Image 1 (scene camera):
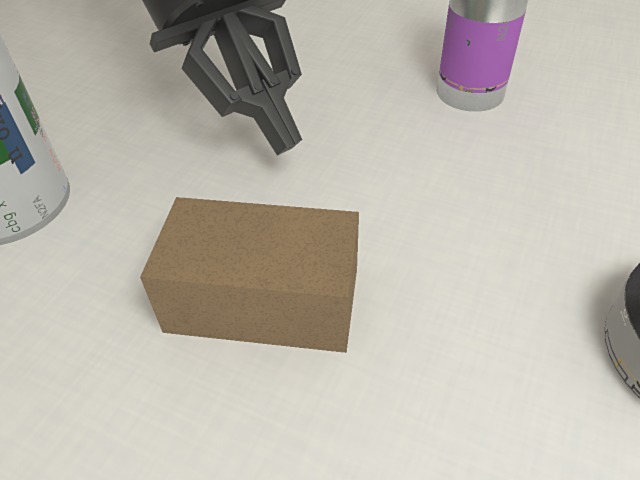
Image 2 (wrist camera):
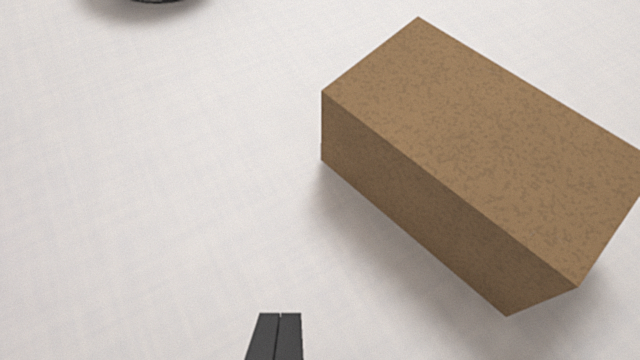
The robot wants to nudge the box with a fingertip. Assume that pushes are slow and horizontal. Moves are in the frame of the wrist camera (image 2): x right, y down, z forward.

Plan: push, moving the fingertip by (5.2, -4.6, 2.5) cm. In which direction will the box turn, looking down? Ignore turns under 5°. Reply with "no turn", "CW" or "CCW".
no turn

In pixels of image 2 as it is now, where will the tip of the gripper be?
(444, 170)

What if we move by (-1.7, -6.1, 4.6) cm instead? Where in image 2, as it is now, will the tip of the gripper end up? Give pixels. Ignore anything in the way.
(248, 133)

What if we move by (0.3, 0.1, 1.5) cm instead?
(297, 323)

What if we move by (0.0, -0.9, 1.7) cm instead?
(286, 289)

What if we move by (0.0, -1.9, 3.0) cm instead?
(290, 248)

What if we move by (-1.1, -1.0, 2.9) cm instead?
(257, 275)

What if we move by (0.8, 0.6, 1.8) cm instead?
(311, 336)
